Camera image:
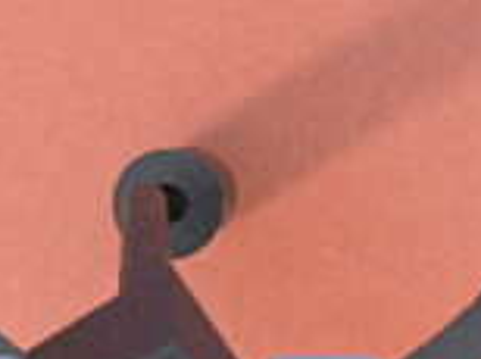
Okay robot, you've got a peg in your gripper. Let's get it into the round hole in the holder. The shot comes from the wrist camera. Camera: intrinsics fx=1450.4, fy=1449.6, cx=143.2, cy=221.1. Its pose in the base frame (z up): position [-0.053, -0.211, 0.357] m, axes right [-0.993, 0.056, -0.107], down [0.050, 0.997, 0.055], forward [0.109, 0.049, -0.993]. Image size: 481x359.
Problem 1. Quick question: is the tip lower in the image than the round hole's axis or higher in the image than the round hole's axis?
higher
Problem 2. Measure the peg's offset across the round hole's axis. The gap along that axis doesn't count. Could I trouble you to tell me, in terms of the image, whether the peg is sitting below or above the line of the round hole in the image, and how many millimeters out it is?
Above, 2 mm
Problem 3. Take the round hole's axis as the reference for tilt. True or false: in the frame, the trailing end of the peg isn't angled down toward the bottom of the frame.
False
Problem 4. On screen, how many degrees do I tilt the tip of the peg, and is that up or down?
14°, down
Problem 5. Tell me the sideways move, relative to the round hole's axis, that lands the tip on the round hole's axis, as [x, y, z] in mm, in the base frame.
[0.4, 1.5, 0.0]
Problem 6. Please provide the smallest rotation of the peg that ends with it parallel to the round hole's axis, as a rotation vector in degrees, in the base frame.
[14, 5, 0]
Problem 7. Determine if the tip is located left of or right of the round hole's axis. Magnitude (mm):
0 mm
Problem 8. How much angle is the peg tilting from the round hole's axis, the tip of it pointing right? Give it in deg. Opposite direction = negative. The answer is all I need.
-6
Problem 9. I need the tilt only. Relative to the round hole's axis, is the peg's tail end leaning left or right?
right
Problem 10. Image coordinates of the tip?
(144, 204)
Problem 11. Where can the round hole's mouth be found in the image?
(167, 204)
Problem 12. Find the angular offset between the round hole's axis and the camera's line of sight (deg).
6°
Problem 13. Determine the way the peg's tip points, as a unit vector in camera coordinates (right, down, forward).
[0.00, -0.29, 0.96]
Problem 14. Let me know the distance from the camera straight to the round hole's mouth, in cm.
21.4 cm
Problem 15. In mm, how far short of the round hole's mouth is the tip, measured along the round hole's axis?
Can't tell exactly from nearly end-on: about 29 to 52 mm. A side view would settle it.
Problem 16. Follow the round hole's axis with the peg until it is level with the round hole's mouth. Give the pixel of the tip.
(169, 194)
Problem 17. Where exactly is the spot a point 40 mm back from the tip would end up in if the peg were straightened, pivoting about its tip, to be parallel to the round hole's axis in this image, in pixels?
(100, 222)
